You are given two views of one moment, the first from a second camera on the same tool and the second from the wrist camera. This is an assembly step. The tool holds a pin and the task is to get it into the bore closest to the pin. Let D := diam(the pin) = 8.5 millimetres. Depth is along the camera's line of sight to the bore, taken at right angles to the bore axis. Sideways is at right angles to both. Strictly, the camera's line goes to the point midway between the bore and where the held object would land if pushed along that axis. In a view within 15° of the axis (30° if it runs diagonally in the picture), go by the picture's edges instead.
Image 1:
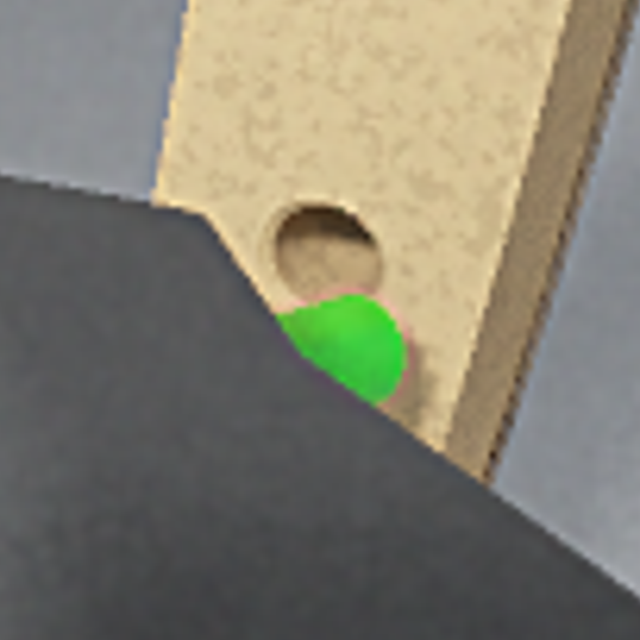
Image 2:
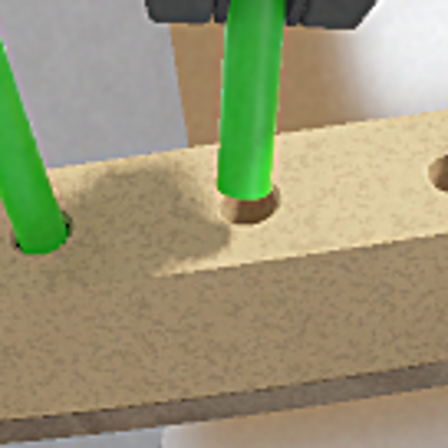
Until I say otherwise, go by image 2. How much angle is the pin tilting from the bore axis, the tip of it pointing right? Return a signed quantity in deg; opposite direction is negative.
-13
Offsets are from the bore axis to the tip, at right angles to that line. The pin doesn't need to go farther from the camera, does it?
Yes, it does.
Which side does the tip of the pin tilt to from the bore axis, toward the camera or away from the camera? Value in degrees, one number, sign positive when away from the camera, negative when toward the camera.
-17
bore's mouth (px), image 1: (322, 264)
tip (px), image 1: (357, 351)
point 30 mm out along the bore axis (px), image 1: (165, 458)
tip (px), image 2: (243, 187)
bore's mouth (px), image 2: (247, 201)
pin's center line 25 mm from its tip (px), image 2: (253, 32)
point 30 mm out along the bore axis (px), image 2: (221, 57)
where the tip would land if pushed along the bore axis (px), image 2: (251, 229)
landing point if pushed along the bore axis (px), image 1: (398, 292)
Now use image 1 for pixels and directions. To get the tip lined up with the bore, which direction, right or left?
left
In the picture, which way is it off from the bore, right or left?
right
